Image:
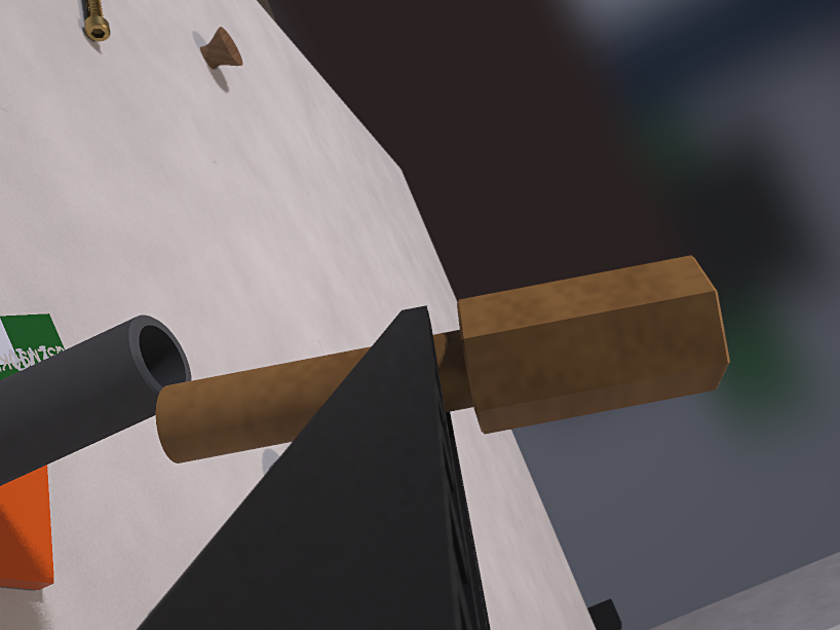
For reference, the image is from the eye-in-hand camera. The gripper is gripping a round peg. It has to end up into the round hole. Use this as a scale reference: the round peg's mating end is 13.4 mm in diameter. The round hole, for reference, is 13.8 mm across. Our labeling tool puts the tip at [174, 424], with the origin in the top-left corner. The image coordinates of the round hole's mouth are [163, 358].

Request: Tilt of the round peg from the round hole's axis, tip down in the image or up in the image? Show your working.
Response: Tip at [174, 424]
50 mm back along its center line: [461, 369]
If it were straight, that would be at [438, 303]
The difference has a component of 70.6 px down in the image
At about 5.93 px/mm, that's 70.6 / 5.93 = 11.9 mm
Its tail end leans asin(11.9 / 50) = 14° that way, so its tip points up in the image
Answer: Up
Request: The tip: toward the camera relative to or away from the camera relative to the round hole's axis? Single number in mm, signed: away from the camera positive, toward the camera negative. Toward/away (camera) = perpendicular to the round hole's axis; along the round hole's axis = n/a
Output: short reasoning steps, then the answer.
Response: Tip at [174, 424], round hole at [163, 358]
Gap along the axis ≈ 4.4 mm
Pushed straight in, it lands at [151, 434]
Its miss has a component of 43.8 px toward the camera
Scale that way ≈ 2.88 px/mm
Offset = 43.8 / 2.88 = 15.2 mm
Answer: -15.2
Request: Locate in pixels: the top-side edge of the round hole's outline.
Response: [147, 325]
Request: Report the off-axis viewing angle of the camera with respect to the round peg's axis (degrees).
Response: 67°
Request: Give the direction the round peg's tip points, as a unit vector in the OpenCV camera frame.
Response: [-0.98, 0.19, 0.00]
